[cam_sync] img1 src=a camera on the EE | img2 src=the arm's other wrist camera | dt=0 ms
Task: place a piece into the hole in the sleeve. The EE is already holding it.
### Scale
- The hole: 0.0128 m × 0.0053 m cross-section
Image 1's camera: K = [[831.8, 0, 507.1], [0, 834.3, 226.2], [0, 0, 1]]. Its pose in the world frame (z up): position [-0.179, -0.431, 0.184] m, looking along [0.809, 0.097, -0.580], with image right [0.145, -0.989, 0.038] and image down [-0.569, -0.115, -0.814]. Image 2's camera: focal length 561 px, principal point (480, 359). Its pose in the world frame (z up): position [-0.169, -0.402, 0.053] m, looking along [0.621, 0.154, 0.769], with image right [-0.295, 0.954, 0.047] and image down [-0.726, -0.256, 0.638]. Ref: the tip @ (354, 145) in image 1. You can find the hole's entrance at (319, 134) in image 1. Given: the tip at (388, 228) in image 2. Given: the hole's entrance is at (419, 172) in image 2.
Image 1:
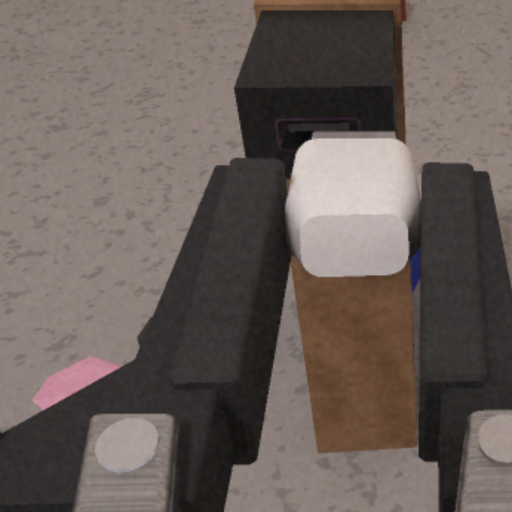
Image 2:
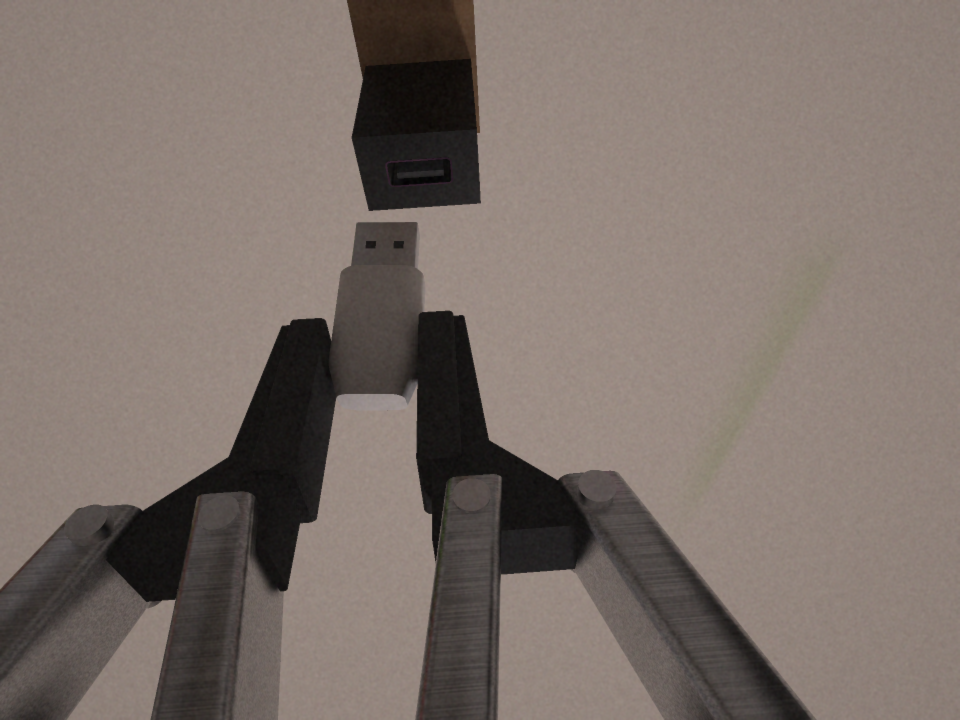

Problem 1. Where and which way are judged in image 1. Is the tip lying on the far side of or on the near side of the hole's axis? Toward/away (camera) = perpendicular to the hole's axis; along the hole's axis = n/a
Near side
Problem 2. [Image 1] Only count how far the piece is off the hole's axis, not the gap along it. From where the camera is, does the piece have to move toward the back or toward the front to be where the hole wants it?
back
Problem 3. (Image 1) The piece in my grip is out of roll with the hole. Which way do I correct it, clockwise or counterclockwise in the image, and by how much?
Counterclockwise, by 2°.
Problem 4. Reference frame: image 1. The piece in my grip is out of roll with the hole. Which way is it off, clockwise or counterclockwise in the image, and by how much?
Clockwise, by 2°.
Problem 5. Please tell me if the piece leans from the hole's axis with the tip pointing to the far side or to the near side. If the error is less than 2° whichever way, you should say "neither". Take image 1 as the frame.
Far side
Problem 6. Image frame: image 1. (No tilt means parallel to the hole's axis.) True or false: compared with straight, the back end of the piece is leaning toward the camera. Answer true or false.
true
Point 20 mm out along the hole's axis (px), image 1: (308, 203)
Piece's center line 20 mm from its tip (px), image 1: (354, 192)
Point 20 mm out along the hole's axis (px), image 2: (417, 233)
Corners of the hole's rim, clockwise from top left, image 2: (386, 162), (449, 158), (451, 181), (390, 185)
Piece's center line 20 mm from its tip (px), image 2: (380, 315)
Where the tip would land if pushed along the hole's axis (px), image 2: (392, 193)
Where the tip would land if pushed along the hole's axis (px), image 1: (357, 108)
